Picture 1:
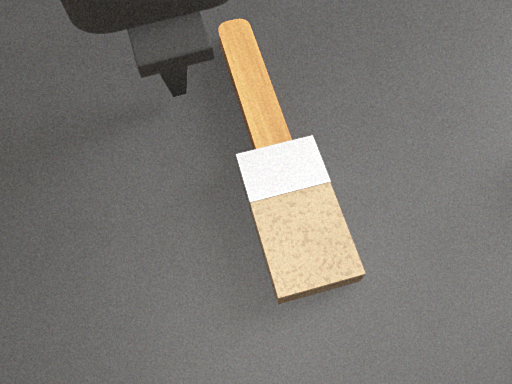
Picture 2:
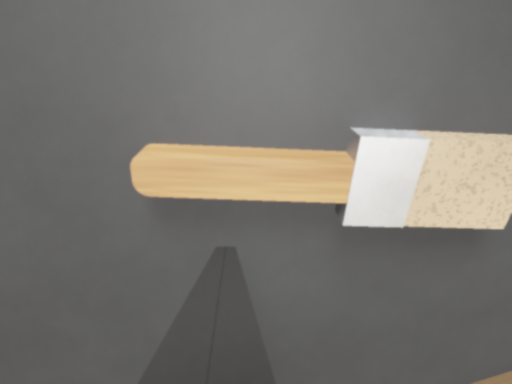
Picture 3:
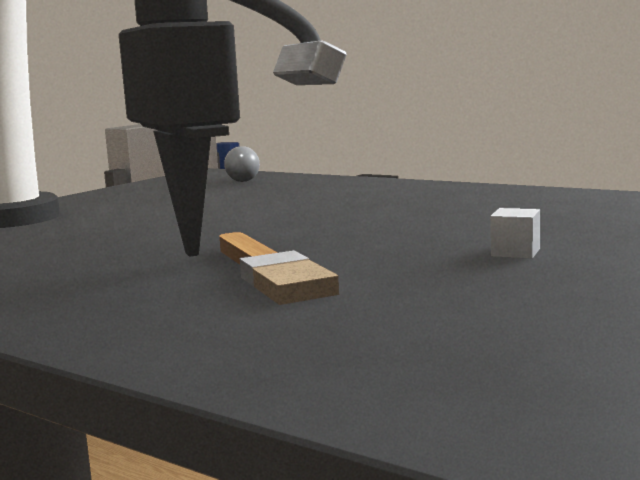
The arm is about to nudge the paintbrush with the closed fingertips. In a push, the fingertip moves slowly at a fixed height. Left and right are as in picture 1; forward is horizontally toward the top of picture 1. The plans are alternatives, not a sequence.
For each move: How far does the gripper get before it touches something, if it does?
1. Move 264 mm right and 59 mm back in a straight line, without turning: About 30 mm
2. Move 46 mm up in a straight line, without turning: All the way
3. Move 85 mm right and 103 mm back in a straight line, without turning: About 49 mm
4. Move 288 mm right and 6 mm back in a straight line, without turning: About 27 mm
